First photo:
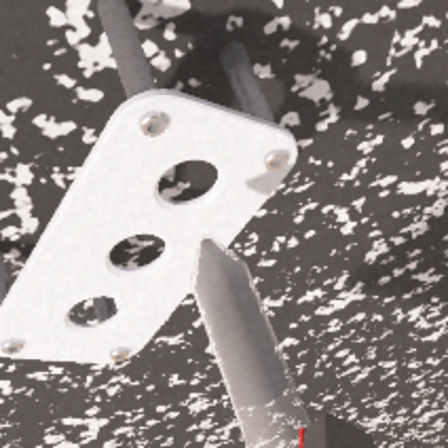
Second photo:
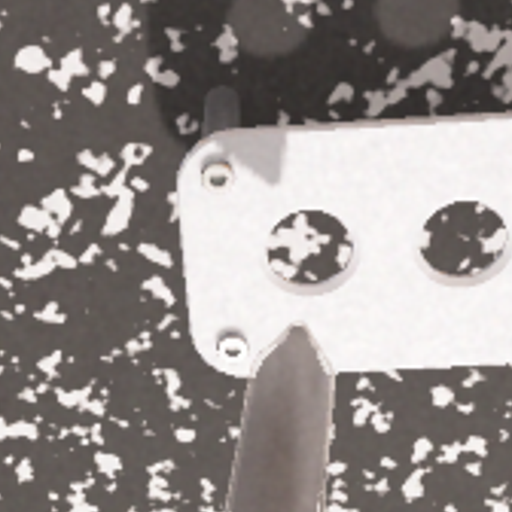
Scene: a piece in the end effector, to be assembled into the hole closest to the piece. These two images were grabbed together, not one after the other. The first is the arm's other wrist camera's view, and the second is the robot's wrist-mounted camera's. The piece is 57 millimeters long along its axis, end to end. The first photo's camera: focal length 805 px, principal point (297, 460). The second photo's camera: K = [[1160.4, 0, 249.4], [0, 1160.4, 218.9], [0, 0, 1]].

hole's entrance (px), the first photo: (190, 186)
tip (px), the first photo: (205, 239)
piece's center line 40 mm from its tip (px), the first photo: (277, 431)
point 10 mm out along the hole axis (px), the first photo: (206, 231)
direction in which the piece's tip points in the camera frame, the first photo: [-0.31, -0.82, 0.47]
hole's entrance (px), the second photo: (309, 251)
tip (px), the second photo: (298, 328)
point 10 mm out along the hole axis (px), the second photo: (313, 290)
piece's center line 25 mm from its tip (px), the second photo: (278, 480)
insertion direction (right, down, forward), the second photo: [0.00, -0.45, 0.89]
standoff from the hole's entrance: 14.0 mm
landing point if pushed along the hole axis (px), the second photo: (294, 271)
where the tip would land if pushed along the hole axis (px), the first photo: (182, 175)
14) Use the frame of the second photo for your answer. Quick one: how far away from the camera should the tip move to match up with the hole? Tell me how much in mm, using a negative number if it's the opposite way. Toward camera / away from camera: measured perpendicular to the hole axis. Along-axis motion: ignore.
-2.8
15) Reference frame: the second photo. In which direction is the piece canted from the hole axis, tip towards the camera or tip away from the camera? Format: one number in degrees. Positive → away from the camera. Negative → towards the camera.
-6
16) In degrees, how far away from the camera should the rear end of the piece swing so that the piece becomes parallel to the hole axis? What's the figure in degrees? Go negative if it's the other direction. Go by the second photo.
-6
